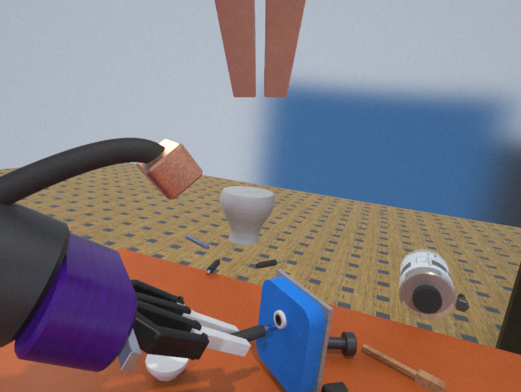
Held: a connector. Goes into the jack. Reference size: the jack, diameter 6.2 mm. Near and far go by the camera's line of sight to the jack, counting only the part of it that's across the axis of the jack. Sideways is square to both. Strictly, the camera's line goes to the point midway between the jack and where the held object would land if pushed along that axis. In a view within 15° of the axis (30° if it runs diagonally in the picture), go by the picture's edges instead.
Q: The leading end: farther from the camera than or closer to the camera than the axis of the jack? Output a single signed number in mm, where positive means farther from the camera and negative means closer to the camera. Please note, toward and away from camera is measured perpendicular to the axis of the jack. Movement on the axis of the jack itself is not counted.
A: 4
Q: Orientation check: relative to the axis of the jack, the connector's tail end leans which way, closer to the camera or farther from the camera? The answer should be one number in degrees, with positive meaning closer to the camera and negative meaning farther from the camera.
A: -1.9
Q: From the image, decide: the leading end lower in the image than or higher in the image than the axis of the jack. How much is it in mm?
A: 4 mm lower
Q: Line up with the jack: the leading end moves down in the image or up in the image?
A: Up
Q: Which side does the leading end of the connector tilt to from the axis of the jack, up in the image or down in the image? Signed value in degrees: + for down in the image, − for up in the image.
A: -2.1
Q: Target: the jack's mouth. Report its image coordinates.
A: (278, 319)
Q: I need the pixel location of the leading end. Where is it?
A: (274, 326)
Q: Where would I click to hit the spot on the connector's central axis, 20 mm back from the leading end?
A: (253, 333)
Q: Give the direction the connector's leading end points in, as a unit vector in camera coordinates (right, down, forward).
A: [0.86, -0.08, 0.50]
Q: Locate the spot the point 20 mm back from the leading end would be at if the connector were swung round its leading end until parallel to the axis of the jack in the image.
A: (253, 332)
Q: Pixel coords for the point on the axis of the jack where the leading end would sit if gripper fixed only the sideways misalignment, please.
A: (275, 320)
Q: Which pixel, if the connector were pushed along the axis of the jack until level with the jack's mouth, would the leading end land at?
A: (277, 325)
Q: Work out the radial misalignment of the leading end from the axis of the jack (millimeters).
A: 6
